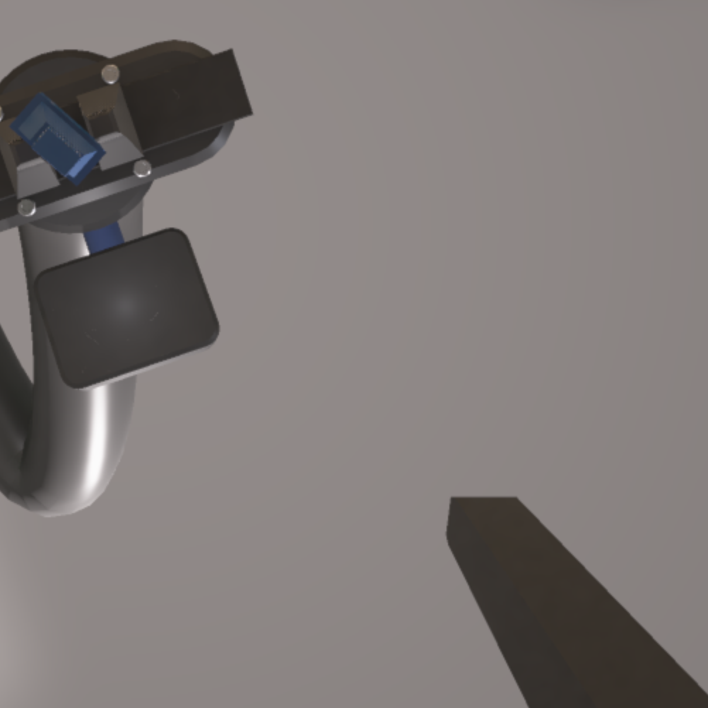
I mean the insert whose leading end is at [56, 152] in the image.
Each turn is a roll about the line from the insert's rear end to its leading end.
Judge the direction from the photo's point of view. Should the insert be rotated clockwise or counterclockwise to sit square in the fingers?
clockwise
